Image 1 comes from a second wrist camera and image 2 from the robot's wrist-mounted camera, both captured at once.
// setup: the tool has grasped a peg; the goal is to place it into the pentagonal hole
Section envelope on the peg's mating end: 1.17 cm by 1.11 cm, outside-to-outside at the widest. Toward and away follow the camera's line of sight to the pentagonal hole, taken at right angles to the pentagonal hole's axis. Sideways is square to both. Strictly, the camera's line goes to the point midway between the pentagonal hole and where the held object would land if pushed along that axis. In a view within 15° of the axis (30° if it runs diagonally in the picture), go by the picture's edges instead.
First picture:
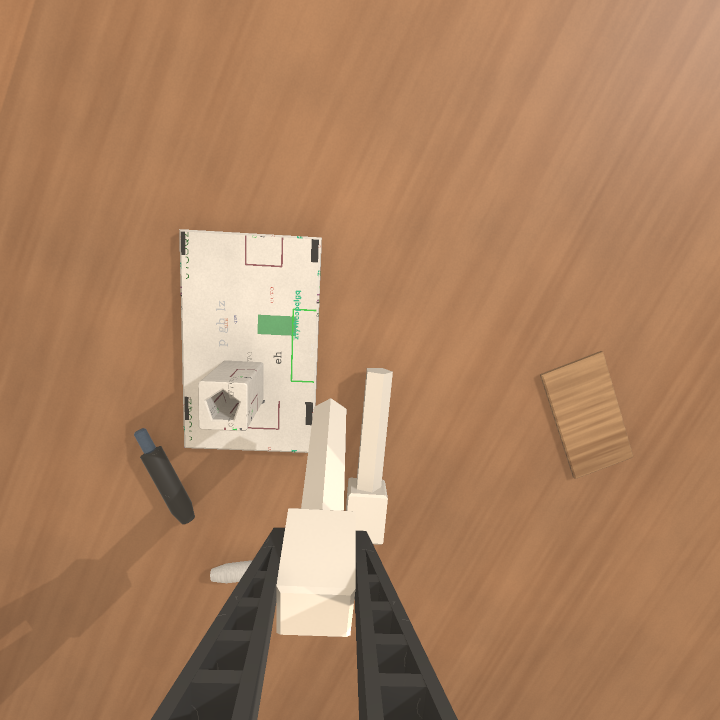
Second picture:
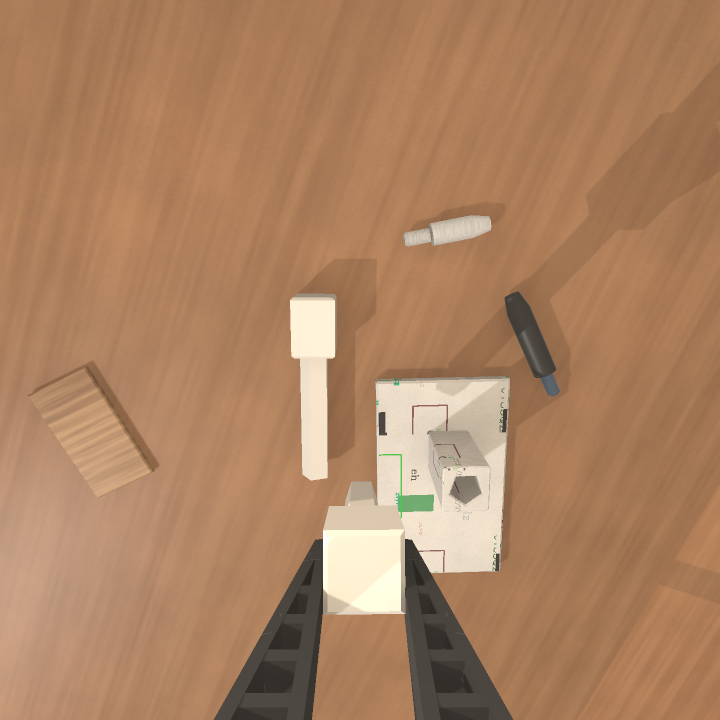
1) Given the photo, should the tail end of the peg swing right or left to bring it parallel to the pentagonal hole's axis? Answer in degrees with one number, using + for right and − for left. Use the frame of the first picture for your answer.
-7

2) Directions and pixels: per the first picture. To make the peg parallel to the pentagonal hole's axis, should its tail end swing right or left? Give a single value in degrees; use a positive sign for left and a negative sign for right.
7

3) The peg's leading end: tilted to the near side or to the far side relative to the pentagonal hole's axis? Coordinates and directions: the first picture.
Near side

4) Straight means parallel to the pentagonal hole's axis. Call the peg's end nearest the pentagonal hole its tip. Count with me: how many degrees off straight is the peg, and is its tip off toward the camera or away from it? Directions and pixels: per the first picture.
16 degrees, toward the camera.
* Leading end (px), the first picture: (329, 412)
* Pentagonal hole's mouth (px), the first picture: (222, 406)
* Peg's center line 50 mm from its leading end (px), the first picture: (321, 519)
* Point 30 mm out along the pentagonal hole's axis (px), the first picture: (197, 437)
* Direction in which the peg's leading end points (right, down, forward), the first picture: [-0.02, -0.49, 0.87]
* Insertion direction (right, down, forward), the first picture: [-0.03, -0.21, 0.98]
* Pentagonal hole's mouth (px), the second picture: (466, 489)
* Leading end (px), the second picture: (361, 495)
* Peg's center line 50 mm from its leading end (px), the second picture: (362, 534)
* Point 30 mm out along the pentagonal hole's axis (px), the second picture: (488, 536)
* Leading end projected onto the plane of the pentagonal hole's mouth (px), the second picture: (361, 493)
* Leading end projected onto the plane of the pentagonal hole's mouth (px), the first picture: (330, 410)

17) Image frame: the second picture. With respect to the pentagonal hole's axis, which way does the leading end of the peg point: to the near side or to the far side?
Far side

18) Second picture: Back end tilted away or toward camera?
toward
